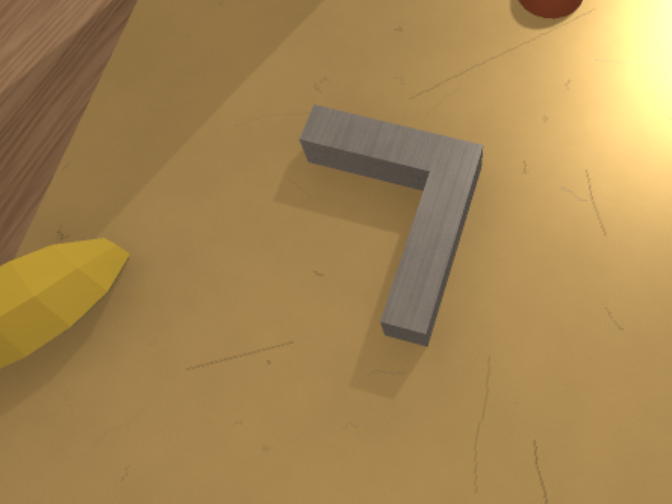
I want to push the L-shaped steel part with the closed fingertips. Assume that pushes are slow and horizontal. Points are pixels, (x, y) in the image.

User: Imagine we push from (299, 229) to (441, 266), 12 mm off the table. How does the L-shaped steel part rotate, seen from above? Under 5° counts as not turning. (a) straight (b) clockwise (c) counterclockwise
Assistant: c
